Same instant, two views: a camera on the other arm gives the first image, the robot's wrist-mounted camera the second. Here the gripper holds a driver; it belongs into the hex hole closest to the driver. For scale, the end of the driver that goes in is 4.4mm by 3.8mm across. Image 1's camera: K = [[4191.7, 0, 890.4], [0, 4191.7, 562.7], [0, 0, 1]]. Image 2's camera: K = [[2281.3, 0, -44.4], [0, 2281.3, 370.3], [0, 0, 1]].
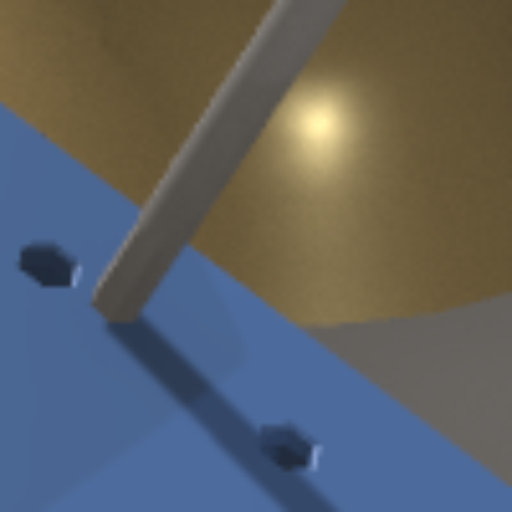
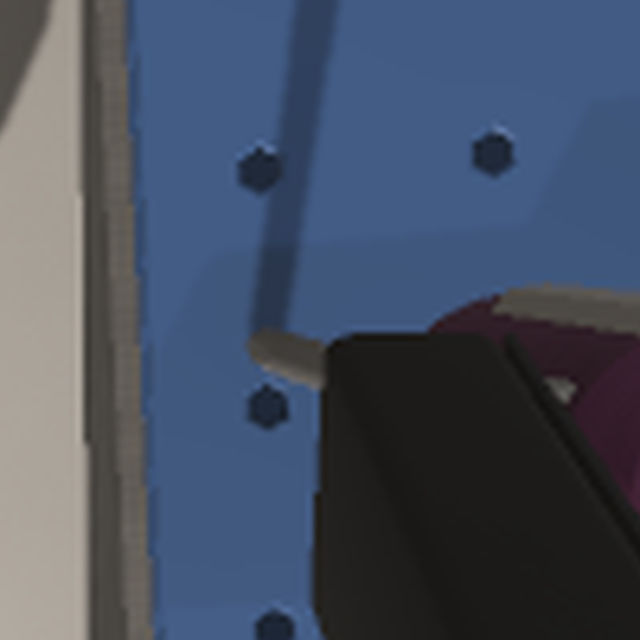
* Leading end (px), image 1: (113, 306)
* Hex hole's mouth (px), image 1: (49, 265)
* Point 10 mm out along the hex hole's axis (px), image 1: (82, 174)
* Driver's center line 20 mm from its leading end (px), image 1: (214, 150)
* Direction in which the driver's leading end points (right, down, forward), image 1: [-0.51, 0.56, 0.66]
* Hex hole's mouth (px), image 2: (268, 406)
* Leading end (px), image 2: (265, 348)
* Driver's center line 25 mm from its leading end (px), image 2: (319, 365)
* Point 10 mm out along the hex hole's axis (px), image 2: (289, 431)
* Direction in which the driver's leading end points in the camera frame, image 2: [-0.06, -0.07, 1.00]
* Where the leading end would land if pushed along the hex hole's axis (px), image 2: (264, 347)
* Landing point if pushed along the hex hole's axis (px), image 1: (112, 310)
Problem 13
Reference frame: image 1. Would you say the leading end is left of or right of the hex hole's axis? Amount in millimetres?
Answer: 5.8 mm right
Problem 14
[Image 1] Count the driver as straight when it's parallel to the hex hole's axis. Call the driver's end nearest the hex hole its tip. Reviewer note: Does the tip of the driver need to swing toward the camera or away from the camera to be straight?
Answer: The tip needs to swing 4.1° toward the camera.
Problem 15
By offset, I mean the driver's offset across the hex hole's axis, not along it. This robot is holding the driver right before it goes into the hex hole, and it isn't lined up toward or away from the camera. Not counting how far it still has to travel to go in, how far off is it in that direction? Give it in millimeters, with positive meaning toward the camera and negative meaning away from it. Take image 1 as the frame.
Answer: +2.6 mm
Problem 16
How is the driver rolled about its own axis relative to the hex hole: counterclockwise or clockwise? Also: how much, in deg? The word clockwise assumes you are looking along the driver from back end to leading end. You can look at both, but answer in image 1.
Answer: Hard to tell from this view: probably between 22.0 deg clockwise and 12.0 deg counterclockwise. A closer look or another angle would help.
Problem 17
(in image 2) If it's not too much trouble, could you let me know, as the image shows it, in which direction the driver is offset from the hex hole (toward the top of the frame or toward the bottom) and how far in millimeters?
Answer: Toward the top of the frame, 6.3 mm
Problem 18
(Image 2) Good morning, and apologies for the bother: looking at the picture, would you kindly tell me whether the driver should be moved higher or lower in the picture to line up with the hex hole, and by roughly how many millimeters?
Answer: Lower, by 6.3 mm
